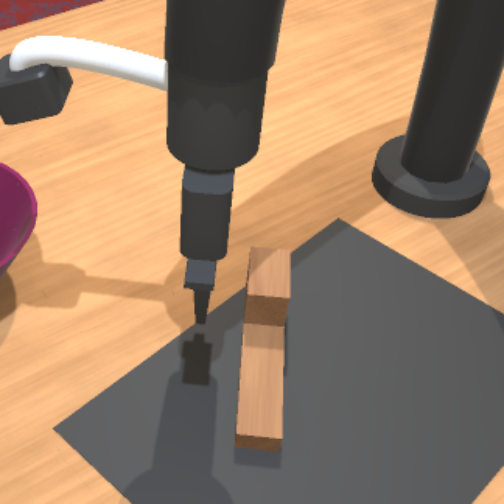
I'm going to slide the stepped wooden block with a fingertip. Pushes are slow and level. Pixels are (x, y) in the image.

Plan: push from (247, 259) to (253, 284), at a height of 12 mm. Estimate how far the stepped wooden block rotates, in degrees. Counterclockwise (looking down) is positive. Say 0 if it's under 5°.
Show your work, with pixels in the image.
In the image, it goes mostly down.
The center of mass is at (264, 327).
The push's line passes through the center of mass.
Pushing down, through the center of mass, slides it with almost no turn.
Answer: 0
